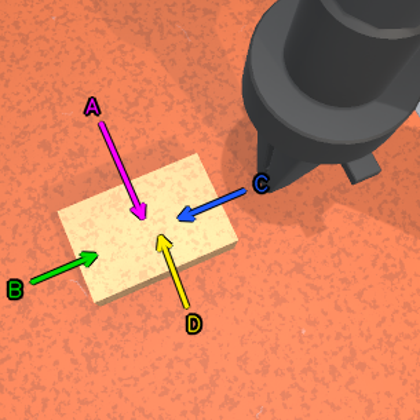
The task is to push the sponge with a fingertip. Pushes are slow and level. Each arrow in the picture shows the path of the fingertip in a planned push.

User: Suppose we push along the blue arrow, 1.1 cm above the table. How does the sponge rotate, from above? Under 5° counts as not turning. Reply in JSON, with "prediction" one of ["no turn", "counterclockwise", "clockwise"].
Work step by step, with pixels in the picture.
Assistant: The push goes from (243, 190) to (180, 218).
In the picture, it goes mostly left.
The center of mass is at (148, 230).
The push's line passes through the center of mass.
Pushing left, through the center of mass, slides it with almost no turn.
Answer: {"prediction": "no turn"}
